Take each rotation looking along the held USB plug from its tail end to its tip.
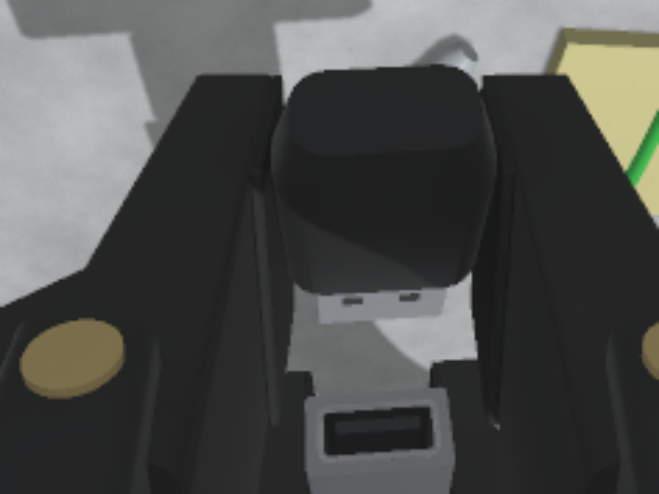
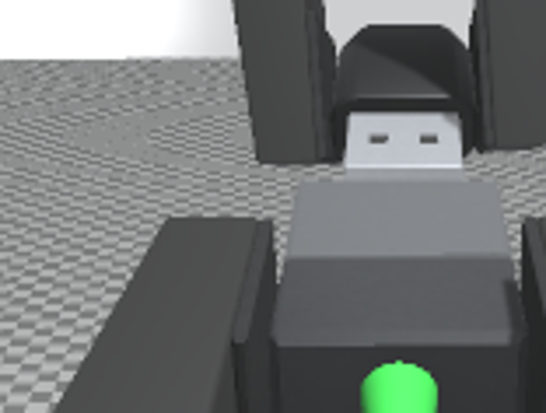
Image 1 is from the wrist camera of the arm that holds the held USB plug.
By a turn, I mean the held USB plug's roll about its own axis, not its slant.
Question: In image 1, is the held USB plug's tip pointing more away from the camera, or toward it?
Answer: away
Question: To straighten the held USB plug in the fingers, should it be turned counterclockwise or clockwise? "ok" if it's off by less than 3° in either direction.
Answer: clockwise
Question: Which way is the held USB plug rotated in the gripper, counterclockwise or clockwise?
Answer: counterclockwise
